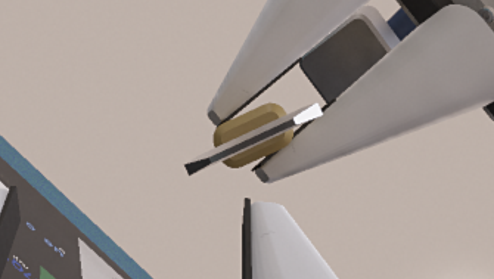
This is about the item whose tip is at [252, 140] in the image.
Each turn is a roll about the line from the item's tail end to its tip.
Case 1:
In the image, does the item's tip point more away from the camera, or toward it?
Toward

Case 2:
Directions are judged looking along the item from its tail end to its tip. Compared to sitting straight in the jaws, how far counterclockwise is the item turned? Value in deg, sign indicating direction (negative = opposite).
15

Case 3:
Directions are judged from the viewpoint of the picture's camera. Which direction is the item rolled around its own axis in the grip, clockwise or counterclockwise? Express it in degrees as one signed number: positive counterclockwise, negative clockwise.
-15

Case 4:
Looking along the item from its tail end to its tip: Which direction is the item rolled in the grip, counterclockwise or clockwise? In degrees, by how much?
Counterclockwise, 15°

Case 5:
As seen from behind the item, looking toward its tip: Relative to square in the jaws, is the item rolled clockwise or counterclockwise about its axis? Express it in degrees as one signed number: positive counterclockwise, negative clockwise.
15
